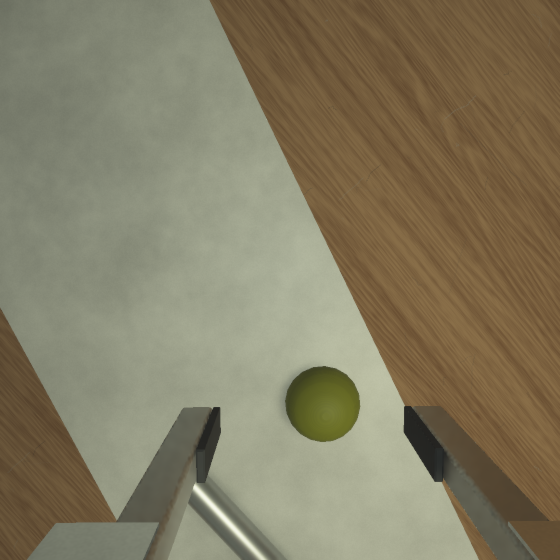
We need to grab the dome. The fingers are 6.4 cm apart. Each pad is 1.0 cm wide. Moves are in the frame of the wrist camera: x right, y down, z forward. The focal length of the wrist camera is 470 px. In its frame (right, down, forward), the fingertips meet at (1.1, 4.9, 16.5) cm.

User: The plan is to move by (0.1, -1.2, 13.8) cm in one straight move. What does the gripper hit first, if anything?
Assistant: Nothing

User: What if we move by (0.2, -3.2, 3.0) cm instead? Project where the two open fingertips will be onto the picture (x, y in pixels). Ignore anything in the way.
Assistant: (235, 321) and (390, 320)

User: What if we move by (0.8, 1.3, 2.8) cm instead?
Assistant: (248, 430) and (404, 429)

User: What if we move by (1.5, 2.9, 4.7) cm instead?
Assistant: (266, 452) and (408, 451)

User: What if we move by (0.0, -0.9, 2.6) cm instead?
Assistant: (228, 378) and (386, 377)

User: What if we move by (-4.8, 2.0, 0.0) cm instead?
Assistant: (84, 477) and (266, 476)

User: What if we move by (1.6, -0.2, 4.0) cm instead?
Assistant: (267, 387) and (415, 387)

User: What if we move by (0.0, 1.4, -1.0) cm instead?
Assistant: (216, 471) and (411, 470)

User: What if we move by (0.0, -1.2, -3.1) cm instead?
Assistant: (207, 408) and (431, 407)
